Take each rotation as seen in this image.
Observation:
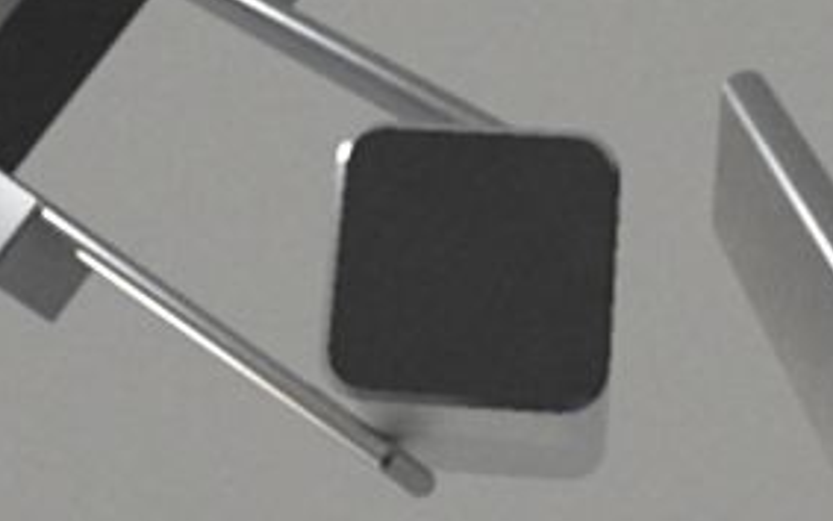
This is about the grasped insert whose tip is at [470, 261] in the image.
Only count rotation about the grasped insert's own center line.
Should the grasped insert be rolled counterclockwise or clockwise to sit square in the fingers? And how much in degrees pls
clockwise, 31 degrees

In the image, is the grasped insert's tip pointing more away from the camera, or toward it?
toward
